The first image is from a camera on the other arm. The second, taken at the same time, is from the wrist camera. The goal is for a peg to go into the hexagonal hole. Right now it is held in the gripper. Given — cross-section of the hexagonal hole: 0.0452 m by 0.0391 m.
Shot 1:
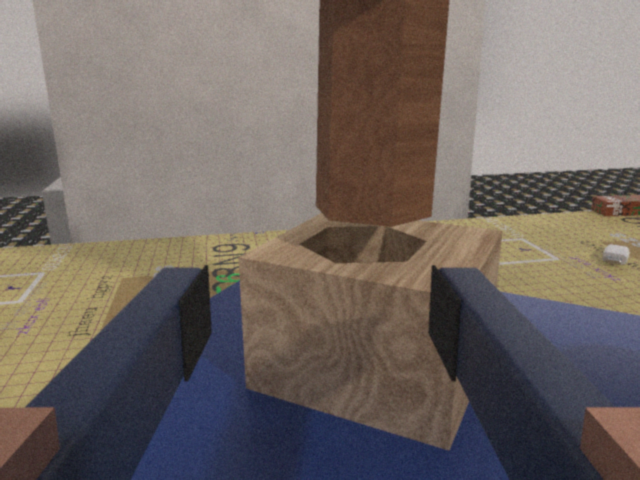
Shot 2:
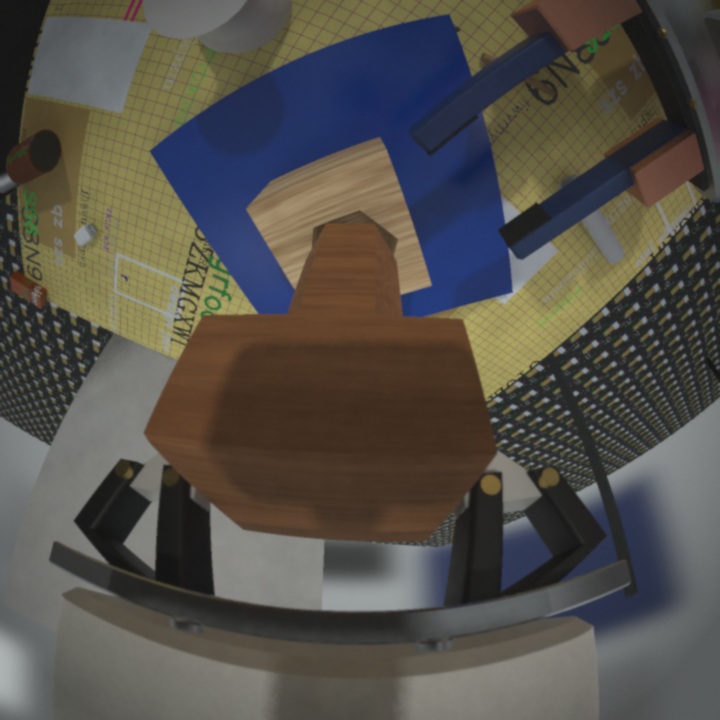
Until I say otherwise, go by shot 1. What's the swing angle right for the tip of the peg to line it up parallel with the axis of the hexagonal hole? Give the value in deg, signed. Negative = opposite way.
1
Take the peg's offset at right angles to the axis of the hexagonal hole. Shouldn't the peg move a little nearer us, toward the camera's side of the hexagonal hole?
No
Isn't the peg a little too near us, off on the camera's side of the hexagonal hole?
Yes
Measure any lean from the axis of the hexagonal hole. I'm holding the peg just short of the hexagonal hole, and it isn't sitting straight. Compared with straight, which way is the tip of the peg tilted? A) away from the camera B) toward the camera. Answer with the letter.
B
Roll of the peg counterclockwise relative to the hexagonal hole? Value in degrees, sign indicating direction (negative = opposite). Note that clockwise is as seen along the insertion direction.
-21
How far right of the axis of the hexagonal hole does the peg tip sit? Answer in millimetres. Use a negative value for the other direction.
2.7
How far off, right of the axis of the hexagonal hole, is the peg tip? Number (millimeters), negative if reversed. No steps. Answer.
2.7
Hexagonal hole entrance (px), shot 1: (363, 242)
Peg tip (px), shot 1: (371, 211)
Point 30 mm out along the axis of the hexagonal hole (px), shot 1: (364, 157)
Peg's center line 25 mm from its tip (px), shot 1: (375, 136)
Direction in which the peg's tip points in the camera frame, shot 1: [-0.02, 0.96, 0.29]
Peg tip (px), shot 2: (350, 259)
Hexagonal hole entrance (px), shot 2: (352, 253)
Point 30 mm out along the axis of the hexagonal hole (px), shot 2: (351, 288)
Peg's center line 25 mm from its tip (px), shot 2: (346, 291)
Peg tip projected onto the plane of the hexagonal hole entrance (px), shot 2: (351, 247)
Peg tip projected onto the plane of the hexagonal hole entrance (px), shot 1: (370, 244)
